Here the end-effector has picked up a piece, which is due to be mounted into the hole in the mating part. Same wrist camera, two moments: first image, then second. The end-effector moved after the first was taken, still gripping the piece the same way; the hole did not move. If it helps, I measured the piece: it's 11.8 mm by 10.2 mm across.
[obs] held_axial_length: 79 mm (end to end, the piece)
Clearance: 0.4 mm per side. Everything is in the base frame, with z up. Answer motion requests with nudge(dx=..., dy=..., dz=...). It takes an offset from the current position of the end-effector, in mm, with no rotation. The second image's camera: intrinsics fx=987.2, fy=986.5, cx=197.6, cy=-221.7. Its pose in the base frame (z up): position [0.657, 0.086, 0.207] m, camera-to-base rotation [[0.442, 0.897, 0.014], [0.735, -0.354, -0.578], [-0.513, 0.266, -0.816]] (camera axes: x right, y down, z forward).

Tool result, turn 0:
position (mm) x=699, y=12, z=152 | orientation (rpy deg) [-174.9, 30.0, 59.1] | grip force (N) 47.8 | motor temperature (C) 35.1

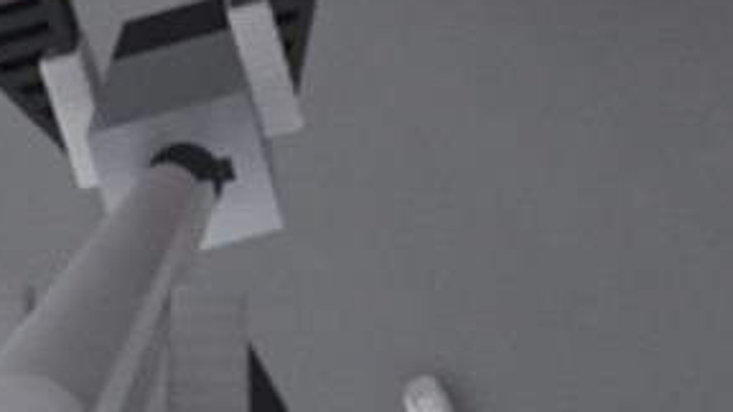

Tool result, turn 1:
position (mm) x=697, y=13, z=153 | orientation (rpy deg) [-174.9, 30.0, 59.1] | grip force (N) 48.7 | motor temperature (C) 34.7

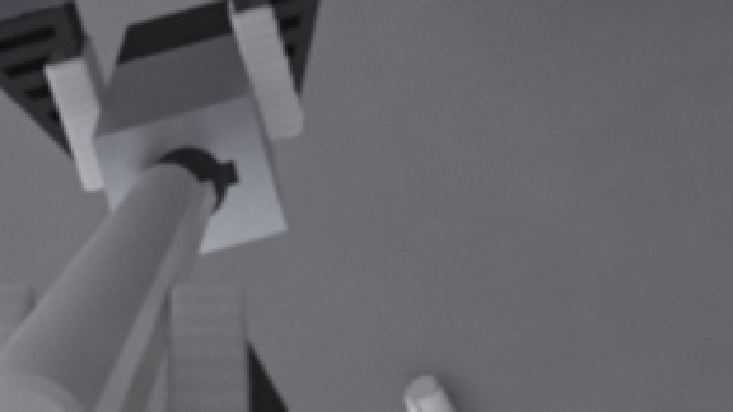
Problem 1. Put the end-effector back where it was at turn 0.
nudge(dx=2, dy=-1, dz=-1)
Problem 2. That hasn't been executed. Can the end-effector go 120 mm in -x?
nudge(dx=-120, dy=0, dz=0)
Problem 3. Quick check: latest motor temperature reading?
34.7 C
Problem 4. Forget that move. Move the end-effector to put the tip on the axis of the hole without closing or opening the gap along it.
nudge(dx=0, dy=2, dz=-2)
